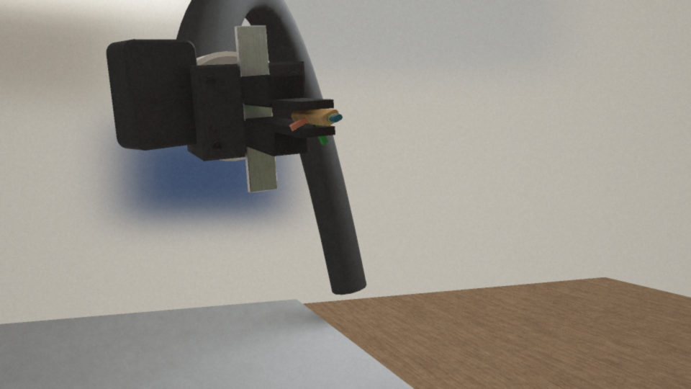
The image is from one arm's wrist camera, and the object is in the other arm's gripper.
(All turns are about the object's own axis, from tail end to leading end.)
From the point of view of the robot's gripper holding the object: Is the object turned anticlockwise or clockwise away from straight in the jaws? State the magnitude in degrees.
22 degrees clockwise
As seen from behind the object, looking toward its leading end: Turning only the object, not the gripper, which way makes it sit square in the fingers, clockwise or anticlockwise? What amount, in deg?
22 degrees anticlockwise
